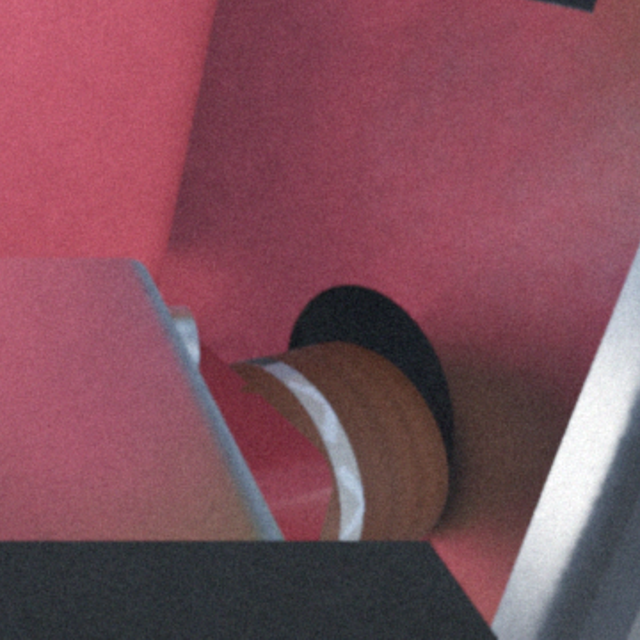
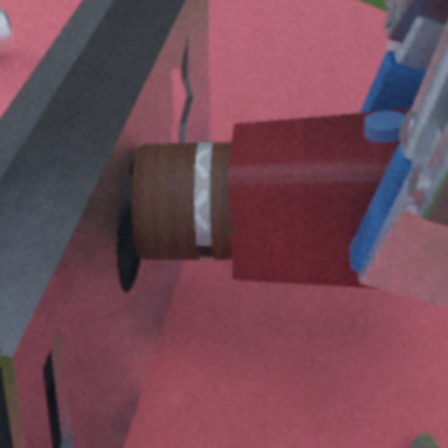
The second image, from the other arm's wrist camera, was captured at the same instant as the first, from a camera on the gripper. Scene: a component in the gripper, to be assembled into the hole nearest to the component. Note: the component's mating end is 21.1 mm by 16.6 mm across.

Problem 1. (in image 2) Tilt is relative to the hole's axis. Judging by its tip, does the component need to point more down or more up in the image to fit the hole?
up
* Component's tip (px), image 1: (367, 438)
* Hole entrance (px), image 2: (132, 226)
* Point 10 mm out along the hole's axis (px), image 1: (284, 403)
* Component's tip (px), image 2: (140, 202)
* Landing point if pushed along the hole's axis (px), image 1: (375, 437)
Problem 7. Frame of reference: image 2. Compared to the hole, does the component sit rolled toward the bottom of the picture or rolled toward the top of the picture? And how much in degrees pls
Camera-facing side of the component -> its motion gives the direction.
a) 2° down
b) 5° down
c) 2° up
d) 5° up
c
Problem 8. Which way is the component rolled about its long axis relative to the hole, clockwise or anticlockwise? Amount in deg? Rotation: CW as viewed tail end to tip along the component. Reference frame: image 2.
Clockwise, 2°
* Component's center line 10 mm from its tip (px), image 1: (291, 459)
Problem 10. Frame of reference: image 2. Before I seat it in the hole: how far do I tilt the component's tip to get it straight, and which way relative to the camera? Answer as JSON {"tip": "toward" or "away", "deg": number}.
{"tip": "away", "deg": 3}
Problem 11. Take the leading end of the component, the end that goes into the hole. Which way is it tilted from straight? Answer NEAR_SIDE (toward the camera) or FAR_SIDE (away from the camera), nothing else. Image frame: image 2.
NEAR_SIDE
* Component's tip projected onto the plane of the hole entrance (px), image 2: (135, 201)
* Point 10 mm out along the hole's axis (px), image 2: (186, 230)
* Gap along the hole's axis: 1.1 mm
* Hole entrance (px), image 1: (360, 395)
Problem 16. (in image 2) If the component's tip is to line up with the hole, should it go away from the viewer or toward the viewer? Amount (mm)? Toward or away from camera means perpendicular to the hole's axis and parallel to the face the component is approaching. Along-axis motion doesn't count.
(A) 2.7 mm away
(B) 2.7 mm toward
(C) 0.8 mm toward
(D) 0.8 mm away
C
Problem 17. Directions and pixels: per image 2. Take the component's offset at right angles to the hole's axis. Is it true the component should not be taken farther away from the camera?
Yes
